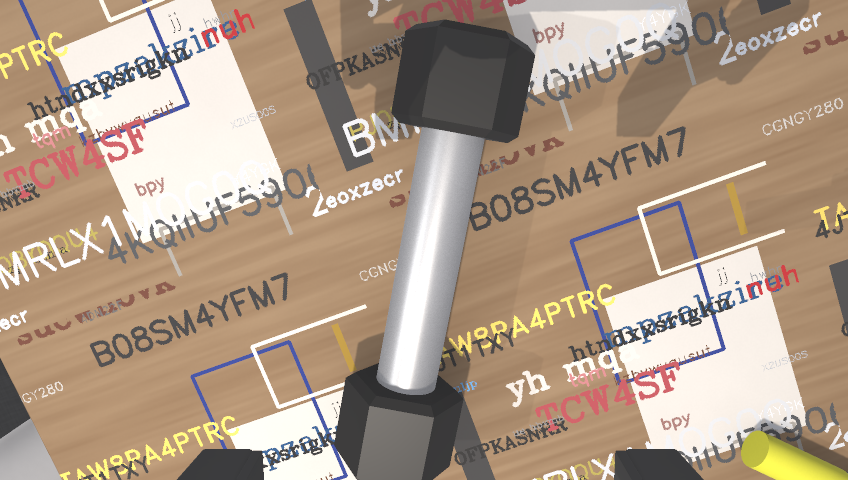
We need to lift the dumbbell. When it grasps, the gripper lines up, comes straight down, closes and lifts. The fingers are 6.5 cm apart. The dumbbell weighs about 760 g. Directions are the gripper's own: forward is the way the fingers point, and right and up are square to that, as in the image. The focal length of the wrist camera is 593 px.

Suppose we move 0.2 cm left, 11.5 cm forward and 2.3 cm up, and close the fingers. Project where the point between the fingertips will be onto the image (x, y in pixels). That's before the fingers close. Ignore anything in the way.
(430, 248)

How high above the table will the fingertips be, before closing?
3.0 cm

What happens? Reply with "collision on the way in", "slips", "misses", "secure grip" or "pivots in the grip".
slips

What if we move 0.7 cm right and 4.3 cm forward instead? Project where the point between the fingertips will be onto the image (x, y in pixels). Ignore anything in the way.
(462, 385)

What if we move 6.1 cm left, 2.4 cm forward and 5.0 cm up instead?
(152, 202)

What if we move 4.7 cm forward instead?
(437, 378)

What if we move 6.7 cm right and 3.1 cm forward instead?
(721, 406)

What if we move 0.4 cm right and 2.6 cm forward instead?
(454, 415)

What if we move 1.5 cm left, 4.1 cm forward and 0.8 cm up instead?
(378, 359)

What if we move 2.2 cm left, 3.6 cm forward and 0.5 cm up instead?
(346, 377)
